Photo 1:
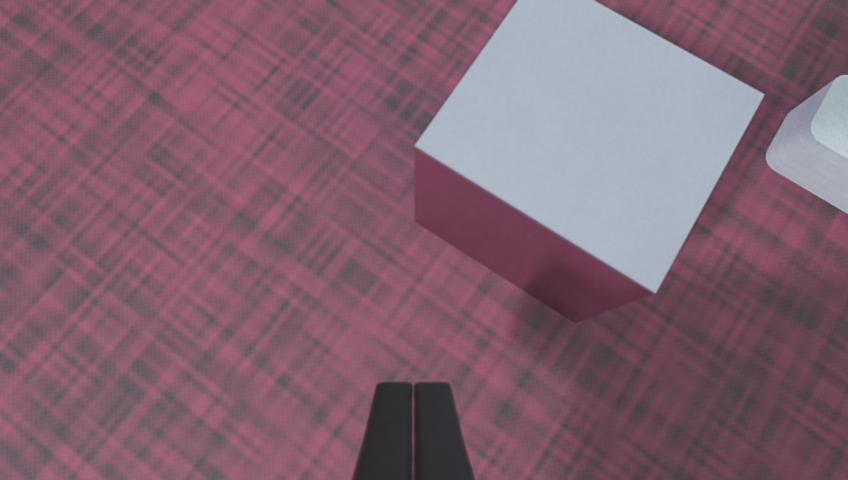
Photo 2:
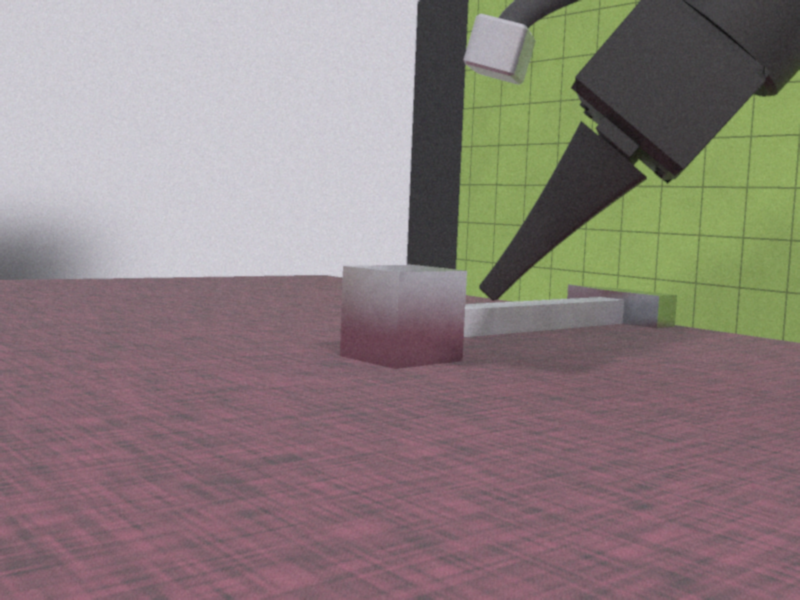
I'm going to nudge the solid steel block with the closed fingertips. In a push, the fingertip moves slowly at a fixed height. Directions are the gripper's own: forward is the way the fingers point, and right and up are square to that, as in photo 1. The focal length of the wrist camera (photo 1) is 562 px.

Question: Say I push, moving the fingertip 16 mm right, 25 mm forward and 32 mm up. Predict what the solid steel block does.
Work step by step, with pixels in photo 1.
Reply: The push goes from (413, 402) to (496, 179).
In photo 1, it goes mostly up.
The center of mass is at (559, 169). Projected to the push's height, it's at (580, 138).
The push's line passes left of the center of mass.
Pushing up, left of the center of mass, turns it clockwise.
Answer: It slides, and turns clockwise by about 10° (seen from above).

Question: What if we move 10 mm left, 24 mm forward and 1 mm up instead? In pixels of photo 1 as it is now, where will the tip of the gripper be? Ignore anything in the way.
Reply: (365, 321)
